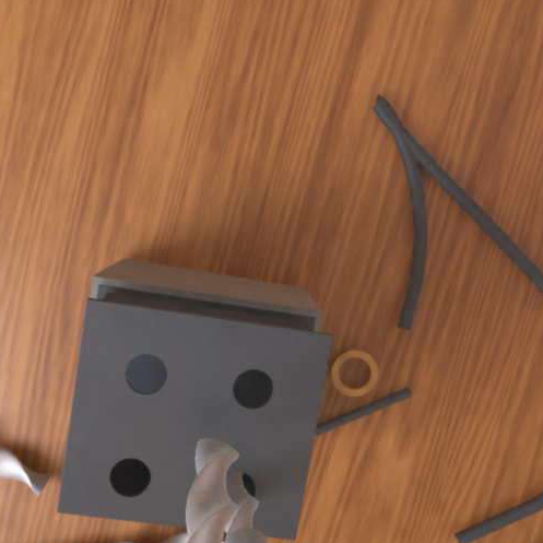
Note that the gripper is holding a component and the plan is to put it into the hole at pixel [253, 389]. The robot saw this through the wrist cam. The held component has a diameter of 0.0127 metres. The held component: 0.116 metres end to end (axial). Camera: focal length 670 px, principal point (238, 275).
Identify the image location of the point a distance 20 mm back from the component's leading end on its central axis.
(214, 480)
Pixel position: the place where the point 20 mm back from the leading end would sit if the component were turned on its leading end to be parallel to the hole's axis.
(221, 478)
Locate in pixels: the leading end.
(217, 449)
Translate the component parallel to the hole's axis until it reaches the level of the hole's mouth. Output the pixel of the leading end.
(215, 430)
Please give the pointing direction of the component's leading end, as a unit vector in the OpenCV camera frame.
[0.01, -0.15, 0.99]
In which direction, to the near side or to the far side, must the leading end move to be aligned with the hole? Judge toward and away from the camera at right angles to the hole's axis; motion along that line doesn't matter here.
Near side
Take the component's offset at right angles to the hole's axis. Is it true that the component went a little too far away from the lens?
Yes
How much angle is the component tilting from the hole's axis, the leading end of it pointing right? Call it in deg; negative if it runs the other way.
+5.4
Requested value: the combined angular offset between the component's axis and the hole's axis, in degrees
5.4
